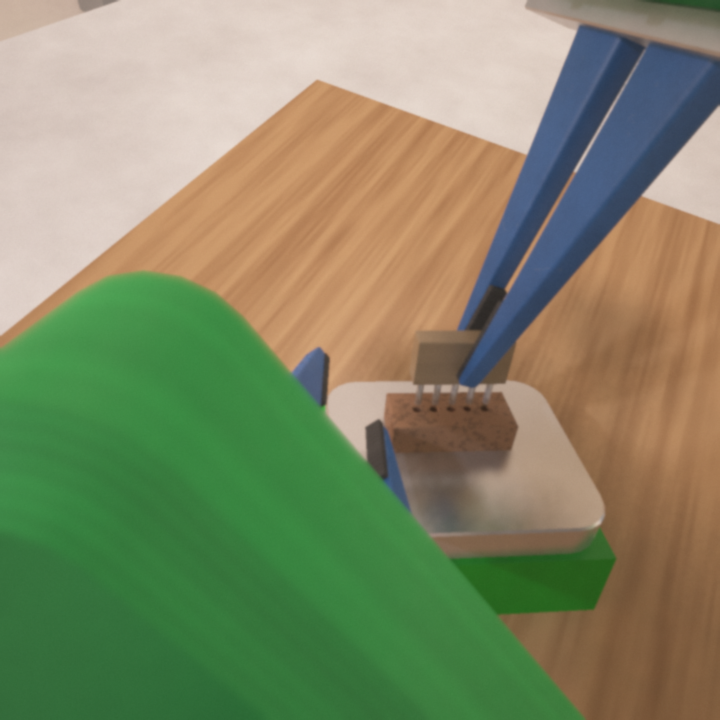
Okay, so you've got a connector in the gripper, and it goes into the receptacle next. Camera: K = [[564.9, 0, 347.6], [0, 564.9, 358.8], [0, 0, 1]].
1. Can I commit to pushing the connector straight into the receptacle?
Yes. It's lined up and straight, so push it straight in.
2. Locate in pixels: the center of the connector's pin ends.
[451, 402]
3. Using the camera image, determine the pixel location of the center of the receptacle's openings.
[450, 408]
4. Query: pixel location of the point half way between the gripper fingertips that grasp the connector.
[460, 371]
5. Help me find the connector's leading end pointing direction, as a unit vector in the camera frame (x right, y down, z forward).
[-0.05, 0.81, 0.58]
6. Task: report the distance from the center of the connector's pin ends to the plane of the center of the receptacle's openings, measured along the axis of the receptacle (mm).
2.3 mm
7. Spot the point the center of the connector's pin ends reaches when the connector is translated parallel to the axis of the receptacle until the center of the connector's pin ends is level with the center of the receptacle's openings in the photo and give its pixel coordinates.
[450, 408]
